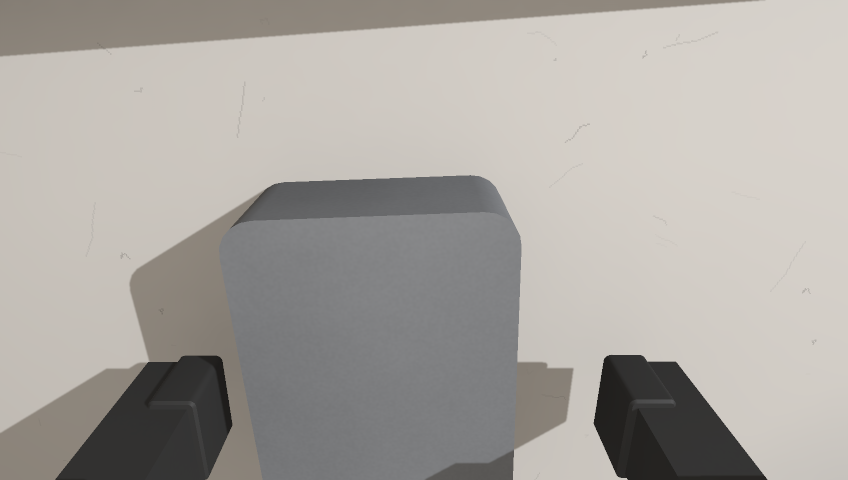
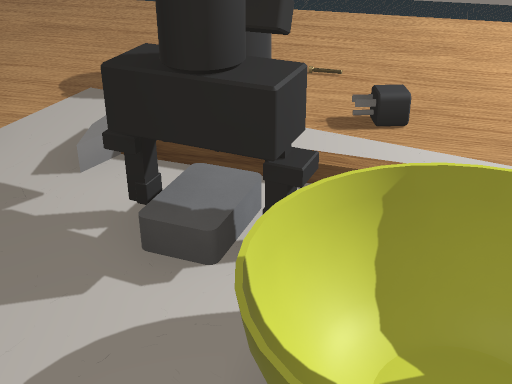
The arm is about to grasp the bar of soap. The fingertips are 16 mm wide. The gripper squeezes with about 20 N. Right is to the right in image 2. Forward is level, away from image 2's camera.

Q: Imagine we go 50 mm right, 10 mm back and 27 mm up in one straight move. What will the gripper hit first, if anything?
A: The bar of soap
